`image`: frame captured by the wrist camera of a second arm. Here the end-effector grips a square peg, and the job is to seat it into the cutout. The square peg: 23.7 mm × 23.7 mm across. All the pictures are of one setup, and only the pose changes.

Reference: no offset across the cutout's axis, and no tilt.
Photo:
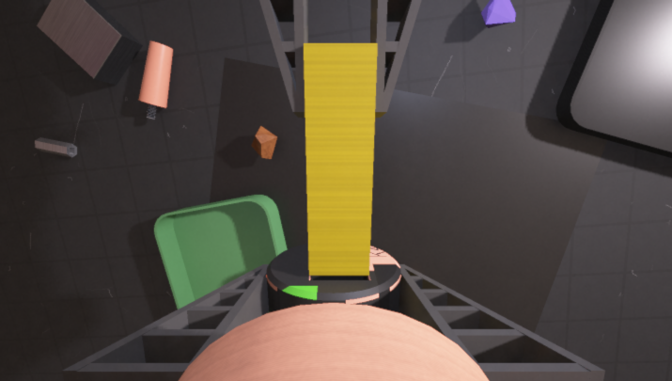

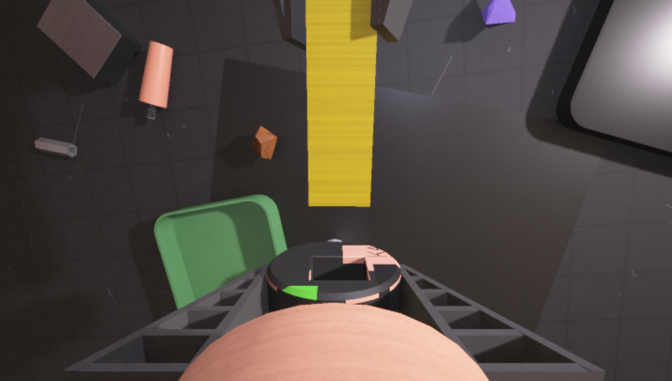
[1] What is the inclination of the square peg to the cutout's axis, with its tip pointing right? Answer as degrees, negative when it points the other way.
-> 0
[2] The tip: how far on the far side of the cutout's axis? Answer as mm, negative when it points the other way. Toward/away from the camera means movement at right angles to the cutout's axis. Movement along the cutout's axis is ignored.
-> 6.3
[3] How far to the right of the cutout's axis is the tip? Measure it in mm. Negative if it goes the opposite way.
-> 0.0
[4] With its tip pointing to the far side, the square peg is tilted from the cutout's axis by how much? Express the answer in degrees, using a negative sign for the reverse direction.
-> -1
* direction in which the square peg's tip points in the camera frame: [-0.01, 0.96, 0.29]

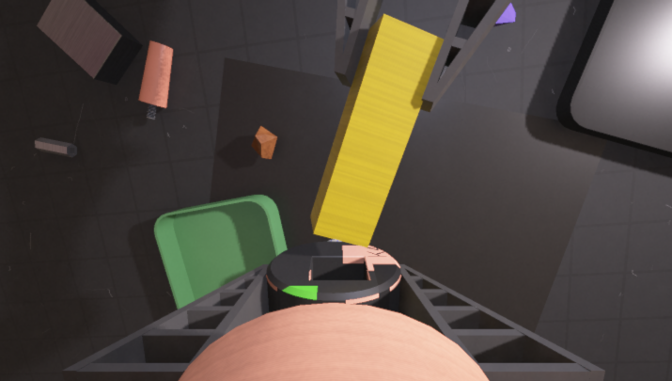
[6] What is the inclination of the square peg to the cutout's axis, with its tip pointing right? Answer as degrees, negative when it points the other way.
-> -18
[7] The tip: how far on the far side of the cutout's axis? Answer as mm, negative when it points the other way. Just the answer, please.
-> 9.4
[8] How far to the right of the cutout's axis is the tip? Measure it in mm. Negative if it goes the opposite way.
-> -0.7
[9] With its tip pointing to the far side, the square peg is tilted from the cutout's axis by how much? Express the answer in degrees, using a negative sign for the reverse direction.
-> 0
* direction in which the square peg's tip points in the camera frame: [-0.31, 0.91, 0.28]

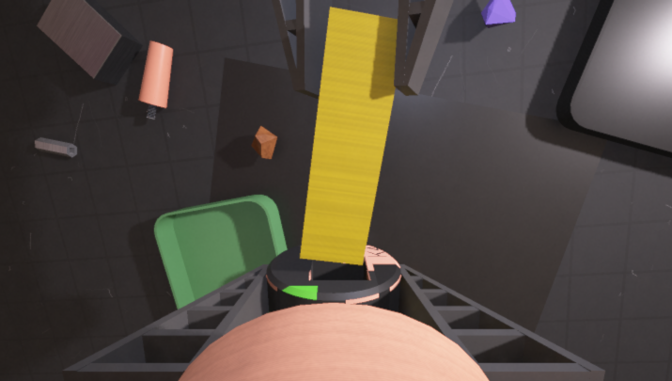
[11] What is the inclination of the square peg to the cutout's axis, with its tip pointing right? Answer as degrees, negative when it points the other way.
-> -8
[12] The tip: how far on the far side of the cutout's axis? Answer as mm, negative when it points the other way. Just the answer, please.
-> -4.1
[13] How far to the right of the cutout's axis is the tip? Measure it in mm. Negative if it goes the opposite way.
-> -3.5
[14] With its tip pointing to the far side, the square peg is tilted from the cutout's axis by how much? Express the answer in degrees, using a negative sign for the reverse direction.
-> 1
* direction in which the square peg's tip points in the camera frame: [-0.14, 0.94, 0.31]

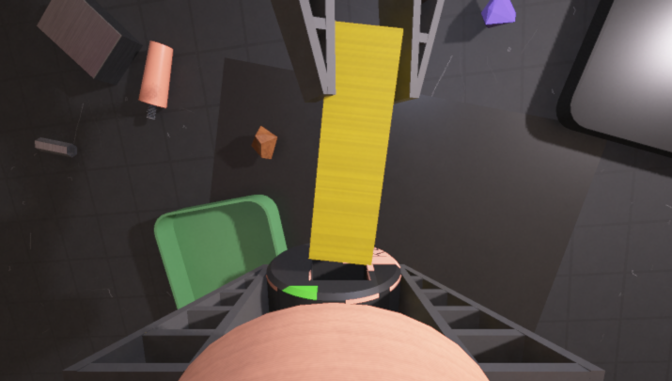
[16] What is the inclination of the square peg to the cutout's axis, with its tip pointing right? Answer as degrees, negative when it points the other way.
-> -6
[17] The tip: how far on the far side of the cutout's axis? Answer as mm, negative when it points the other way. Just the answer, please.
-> -3.8
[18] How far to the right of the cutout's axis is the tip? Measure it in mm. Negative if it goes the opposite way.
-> 0.6
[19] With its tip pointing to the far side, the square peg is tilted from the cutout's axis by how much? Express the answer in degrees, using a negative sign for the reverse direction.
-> -6
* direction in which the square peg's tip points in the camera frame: [-0.11, 0.97, 0.20]

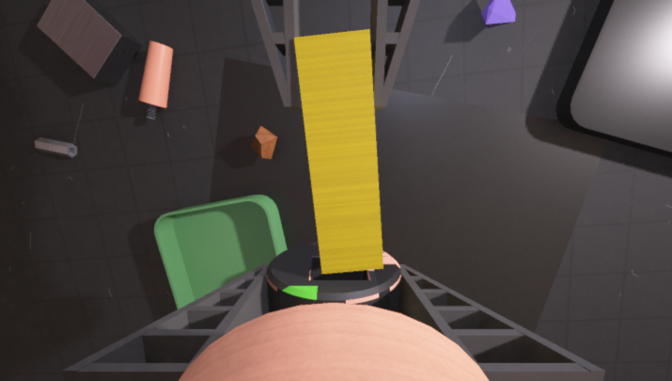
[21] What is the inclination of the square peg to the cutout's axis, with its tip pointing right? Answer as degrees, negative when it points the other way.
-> 6
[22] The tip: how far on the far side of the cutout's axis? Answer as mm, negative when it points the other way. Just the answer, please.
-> -2.1
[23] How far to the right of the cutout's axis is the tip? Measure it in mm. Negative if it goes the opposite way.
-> 5.2
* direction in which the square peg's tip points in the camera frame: [0.10, 0.95, 0.30]

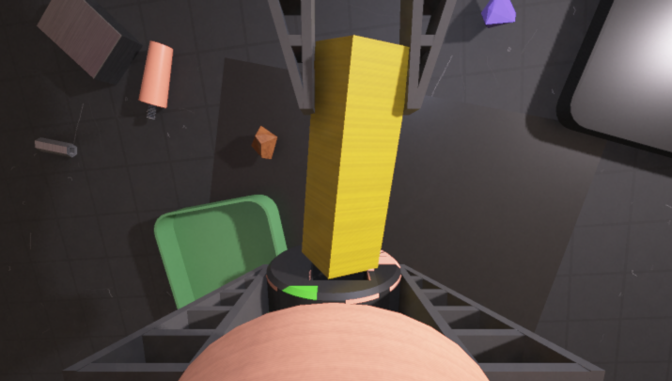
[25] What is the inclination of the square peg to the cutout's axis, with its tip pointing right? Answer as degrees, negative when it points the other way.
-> -5
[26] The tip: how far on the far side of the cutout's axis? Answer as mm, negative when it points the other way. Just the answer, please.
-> 0.0
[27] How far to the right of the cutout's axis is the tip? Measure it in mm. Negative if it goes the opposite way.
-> 0.0
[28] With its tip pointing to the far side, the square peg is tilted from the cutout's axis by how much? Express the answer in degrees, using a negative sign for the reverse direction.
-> 4
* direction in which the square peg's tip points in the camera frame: [-0.09, 0.92, 0.37]

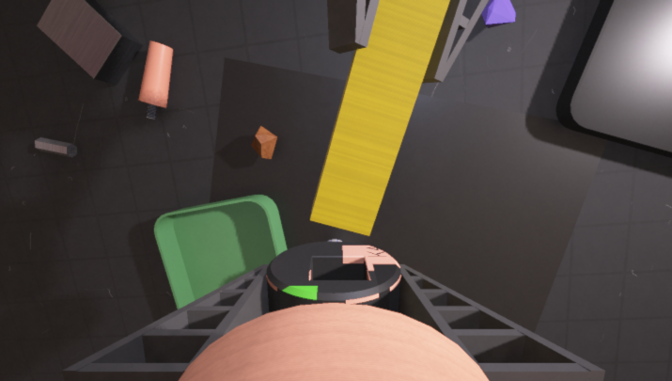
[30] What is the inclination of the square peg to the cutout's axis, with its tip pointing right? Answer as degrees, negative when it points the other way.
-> -16
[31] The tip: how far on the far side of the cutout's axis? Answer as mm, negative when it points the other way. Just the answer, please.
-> 1.9
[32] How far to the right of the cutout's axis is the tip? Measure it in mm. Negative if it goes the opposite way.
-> 0.0
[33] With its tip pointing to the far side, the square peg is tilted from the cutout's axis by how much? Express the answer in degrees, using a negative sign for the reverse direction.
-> 1
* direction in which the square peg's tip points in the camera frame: [-0.27, 0.91, 0.31]
